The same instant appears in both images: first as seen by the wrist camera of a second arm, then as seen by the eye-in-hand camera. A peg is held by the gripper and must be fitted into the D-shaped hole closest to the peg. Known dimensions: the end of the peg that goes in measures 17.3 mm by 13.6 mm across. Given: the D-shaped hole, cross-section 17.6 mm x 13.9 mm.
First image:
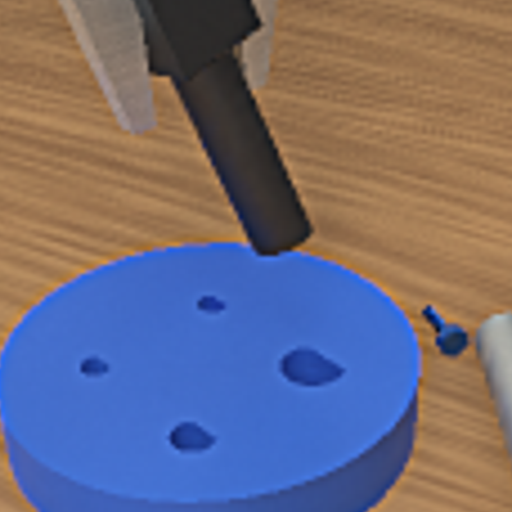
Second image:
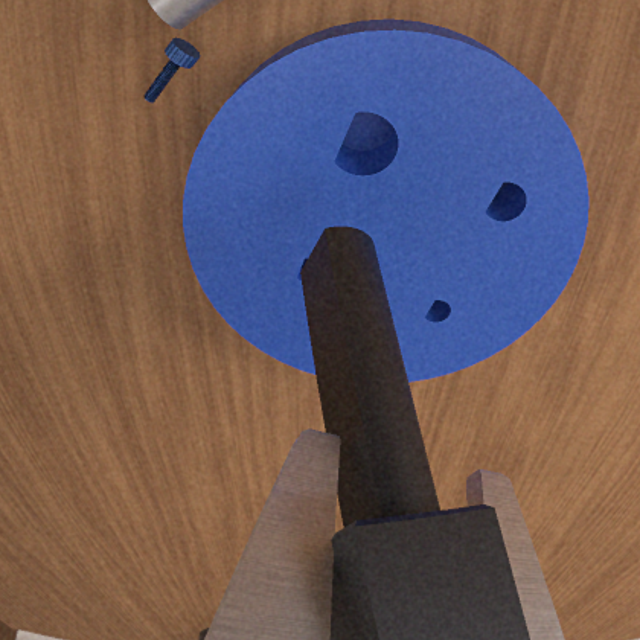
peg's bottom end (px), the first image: (283, 235)
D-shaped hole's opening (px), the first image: (312, 365)
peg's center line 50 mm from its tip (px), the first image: (207, 74)
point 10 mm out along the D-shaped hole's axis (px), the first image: (312, 335)
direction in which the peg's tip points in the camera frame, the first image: [0.30, 0.65, 0.70]
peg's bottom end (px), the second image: (334, 254)
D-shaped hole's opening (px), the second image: (363, 144)
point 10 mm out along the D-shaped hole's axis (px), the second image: (363, 159)
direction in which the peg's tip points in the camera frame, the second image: [-0.22, -0.88, 0.43]
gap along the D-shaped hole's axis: 0.0349 m
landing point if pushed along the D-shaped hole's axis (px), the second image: (339, 183)
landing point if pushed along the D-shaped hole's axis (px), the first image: (284, 343)
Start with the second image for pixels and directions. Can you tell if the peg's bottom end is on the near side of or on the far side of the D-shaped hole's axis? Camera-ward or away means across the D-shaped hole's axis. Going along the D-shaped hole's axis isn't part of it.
far side
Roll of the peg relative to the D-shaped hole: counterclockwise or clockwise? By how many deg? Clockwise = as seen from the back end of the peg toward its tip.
clockwise, 2°
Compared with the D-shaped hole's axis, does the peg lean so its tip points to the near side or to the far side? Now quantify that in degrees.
near side, 18°
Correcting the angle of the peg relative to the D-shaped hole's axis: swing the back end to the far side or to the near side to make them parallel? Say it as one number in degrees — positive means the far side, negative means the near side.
-18
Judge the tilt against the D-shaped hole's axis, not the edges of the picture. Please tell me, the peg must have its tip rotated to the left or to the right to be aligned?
To the right.
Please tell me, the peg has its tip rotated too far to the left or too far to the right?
Too far to the left.
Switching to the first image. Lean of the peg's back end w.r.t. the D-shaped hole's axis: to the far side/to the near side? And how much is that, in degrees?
near side, 1°
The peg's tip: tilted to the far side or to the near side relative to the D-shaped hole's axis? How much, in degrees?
far side, 1°
